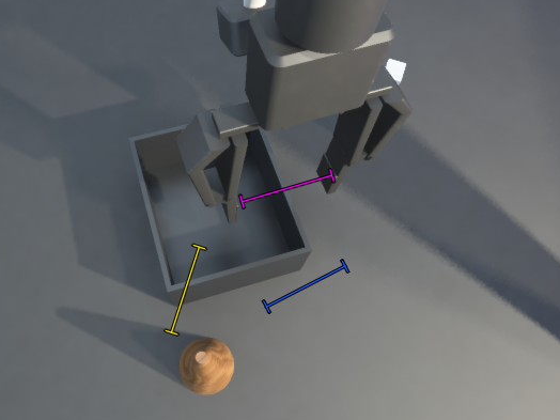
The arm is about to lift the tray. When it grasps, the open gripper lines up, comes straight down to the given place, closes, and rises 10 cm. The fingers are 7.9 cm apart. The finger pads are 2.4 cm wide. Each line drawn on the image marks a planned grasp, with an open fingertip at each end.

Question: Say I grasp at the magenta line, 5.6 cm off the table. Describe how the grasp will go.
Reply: The fingers miss it, and close on air.
